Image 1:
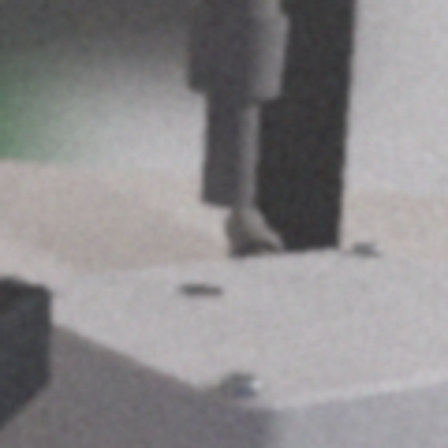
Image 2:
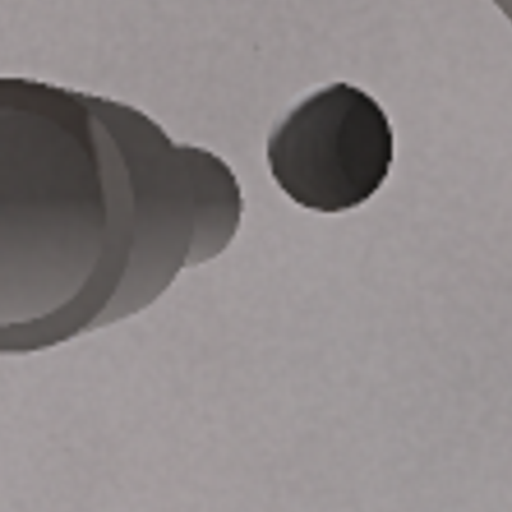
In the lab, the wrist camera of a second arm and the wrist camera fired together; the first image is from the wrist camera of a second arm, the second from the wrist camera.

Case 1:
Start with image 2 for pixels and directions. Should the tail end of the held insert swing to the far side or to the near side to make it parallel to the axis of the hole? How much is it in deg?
Near side, 1°

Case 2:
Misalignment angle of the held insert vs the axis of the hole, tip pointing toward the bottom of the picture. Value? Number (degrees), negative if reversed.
1

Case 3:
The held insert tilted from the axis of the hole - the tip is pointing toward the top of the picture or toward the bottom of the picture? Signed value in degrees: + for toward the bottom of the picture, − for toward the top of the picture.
1

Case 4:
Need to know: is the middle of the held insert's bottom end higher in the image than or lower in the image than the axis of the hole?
Lower

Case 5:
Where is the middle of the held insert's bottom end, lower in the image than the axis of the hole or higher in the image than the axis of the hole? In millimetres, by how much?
Lower, 3.6 mm

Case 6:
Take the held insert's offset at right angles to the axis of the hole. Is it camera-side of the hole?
No.

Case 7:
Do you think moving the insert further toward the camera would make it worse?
No

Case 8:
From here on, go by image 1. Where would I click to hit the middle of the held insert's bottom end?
x=226, y=204

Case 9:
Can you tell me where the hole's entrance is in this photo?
x=195, y=290

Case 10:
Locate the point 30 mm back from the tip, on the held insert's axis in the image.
x=236, y=20

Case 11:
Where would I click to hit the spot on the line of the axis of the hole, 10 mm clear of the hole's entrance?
x=199, y=230

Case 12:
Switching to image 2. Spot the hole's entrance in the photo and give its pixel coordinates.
x=329, y=147

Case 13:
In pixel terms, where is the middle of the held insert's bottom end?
x=186, y=206

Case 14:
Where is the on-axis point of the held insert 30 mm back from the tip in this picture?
x=14, y=215

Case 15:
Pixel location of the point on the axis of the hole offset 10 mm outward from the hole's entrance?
x=288, y=148

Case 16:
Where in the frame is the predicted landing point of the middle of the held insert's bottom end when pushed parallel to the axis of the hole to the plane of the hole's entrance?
x=256, y=199

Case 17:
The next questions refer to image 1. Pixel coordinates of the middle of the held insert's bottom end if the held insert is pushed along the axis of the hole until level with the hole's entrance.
x=219, y=300
